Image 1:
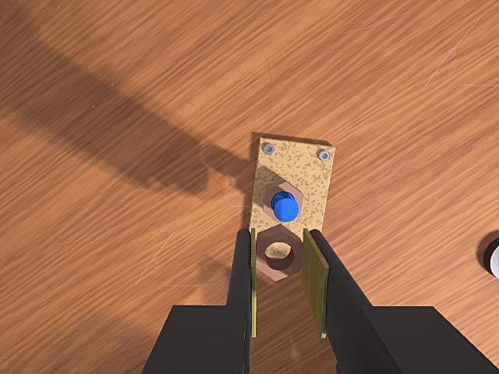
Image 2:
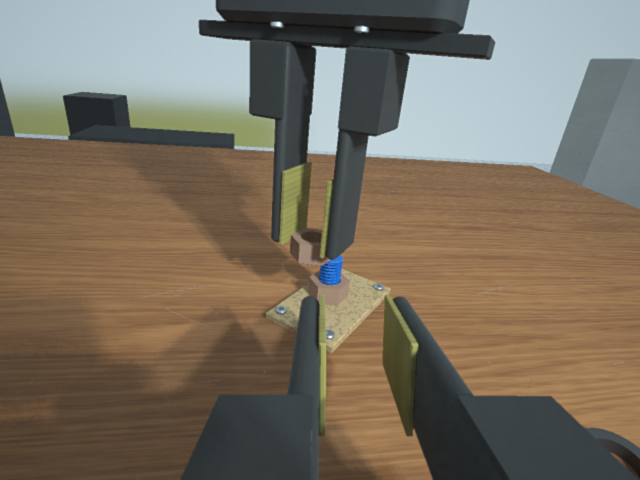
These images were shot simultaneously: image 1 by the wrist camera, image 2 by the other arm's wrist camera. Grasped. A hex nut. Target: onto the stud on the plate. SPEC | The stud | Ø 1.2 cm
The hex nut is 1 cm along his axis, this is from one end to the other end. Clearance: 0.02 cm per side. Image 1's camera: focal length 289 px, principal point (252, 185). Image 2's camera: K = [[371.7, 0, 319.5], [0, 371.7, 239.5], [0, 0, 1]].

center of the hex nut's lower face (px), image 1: (277, 246)
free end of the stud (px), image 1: (286, 210)
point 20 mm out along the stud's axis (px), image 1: (292, 223)
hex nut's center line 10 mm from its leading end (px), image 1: (279, 256)
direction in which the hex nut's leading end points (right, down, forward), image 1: [0.00, -0.17, 0.98]
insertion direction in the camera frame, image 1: [0.00, -0.17, 0.99]
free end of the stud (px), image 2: (332, 256)
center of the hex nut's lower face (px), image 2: (311, 255)
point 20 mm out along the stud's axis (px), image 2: (336, 222)
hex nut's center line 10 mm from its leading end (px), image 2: (313, 237)
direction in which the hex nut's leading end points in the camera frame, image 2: [-0.09, 0.90, 0.43]
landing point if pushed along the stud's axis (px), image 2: (310, 266)
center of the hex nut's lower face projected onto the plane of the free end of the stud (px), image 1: (275, 242)
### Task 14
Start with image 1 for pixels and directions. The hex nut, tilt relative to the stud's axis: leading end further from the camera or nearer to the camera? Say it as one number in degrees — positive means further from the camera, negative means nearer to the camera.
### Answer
0
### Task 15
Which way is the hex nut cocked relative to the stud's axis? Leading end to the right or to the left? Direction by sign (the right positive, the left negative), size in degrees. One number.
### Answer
0
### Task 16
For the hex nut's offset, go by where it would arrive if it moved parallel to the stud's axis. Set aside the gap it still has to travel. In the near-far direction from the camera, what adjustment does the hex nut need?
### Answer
Move it nearer the camera.
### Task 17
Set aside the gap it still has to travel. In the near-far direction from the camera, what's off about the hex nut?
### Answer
It's too far from the camera.
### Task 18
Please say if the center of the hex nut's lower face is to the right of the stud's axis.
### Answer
no
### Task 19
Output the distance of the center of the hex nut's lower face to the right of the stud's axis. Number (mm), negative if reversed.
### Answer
-9
